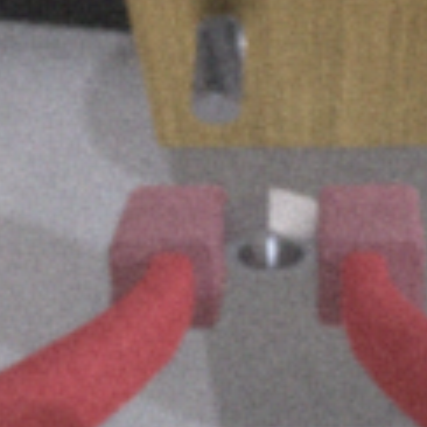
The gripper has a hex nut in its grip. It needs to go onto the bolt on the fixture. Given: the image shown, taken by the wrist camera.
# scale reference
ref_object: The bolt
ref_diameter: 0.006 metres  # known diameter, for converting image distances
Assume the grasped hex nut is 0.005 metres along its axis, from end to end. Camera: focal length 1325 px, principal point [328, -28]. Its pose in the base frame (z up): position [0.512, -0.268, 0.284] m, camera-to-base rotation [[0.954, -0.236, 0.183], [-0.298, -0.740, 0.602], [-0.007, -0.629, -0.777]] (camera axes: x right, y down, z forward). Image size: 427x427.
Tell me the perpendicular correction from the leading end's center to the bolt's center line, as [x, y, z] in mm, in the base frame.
[-6.4, 2.0, -2.2]
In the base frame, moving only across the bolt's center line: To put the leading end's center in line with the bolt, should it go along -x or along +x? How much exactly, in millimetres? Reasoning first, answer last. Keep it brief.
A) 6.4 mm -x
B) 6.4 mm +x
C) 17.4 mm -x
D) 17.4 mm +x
Move right ≈ -6.5 mm, along [0.95, -0.29, -0.08]
Move to the far side ≈ 2.7 mm, along [-0.08, 0.02, -1.00]
x: -6.5 × 0.95 + 2.7 × -0.08 = -6.4 mm
So: A
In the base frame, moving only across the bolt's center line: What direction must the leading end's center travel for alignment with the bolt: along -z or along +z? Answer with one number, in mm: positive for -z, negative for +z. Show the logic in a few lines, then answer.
Move right ≈ -6.5 mm, along [0.95, -0.29, -0.08]
Move to the far side ≈ 2.7 mm, along [-0.08, 0.02, -1.00]
z: -6.5 × -0.08 + 2.7 × -1.0 = -2.2 mm
So: +2.2
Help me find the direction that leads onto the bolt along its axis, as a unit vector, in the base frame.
[0.29, 0.96, 0.00]
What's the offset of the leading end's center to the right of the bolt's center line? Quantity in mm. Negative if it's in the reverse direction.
+6.5
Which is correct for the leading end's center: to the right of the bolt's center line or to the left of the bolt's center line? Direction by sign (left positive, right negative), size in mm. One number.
-6.5
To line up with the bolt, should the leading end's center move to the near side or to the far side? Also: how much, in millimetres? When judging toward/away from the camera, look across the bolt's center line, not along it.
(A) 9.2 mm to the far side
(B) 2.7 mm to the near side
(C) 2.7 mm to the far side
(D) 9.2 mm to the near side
C
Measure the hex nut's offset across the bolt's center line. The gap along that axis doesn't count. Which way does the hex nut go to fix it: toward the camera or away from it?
Away from the camera, 2.7 mm.
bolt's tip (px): [216, 111]
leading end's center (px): [271, 211]
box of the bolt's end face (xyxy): [190, 97, 241, 124]
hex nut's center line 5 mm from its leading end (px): [271, 254]
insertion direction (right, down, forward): [0.00, -0.78, 0.63]
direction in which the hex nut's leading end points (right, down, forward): [-0.03, -0.78, 0.63]
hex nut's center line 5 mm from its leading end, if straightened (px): [269, 254]
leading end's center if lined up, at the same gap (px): [209, 222]
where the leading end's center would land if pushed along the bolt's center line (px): [273, 100]
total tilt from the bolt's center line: 2 degrees
